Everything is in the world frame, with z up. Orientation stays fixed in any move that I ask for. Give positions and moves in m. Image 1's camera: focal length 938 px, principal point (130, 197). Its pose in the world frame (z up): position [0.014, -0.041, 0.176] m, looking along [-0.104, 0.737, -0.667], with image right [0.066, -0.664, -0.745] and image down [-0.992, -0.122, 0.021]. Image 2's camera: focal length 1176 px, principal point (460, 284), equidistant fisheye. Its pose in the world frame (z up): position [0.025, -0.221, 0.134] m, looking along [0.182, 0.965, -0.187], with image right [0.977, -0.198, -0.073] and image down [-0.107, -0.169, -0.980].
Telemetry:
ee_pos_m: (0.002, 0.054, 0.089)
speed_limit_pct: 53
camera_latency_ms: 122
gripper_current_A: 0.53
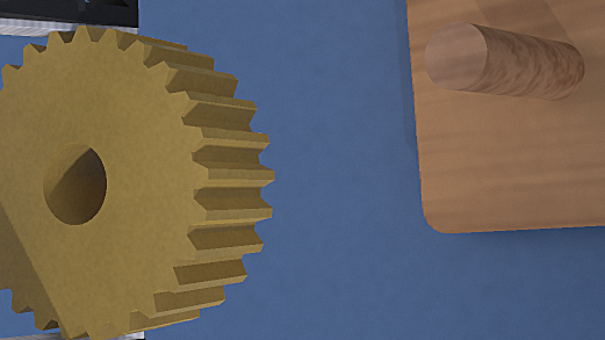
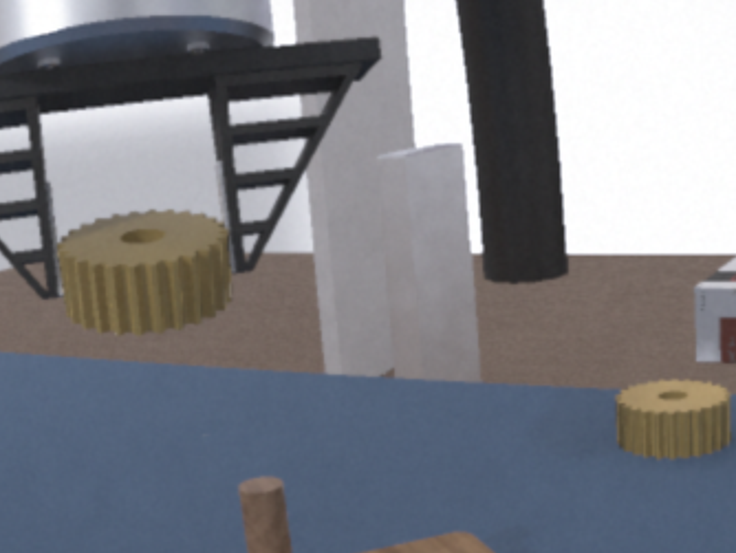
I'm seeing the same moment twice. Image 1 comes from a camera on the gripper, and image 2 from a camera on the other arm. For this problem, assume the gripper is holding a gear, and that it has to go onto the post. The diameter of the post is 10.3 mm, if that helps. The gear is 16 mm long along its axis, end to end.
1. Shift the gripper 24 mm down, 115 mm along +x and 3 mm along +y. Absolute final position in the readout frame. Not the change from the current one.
(0.117, 0.057, 0.065)
